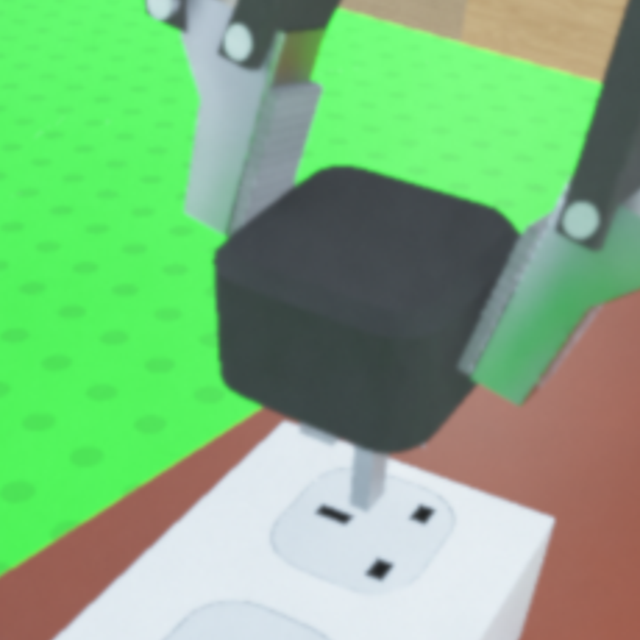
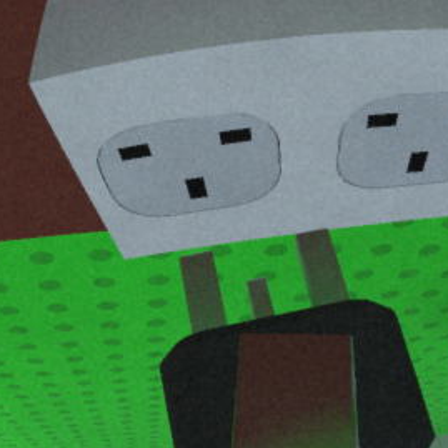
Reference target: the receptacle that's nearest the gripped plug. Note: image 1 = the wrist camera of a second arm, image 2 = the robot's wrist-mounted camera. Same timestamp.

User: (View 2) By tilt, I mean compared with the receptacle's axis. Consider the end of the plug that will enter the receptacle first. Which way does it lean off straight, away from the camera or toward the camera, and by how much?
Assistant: Away from the camera, 1.6°
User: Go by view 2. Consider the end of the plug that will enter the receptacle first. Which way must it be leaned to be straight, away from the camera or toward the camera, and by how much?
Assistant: Toward the camera, 1.6°
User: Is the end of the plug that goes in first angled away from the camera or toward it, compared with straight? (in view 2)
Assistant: away
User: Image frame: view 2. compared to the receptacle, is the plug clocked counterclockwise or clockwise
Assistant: clockwise
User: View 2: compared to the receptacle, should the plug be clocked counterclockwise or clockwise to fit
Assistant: counterclockwise
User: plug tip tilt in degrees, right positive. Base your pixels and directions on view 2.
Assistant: -5.3
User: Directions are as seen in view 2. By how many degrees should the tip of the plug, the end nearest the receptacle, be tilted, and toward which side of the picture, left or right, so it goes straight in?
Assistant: 5.3° to the right
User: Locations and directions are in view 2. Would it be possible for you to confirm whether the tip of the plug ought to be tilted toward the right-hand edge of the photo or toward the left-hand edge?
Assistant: It ought to be tilted toward the right-hand edge.
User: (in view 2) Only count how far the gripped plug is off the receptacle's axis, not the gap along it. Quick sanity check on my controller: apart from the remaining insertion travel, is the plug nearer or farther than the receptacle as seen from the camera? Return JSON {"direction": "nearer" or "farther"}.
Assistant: {"direction": "nearer"}
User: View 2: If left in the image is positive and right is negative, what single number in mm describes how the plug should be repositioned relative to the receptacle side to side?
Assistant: +11.4 mm
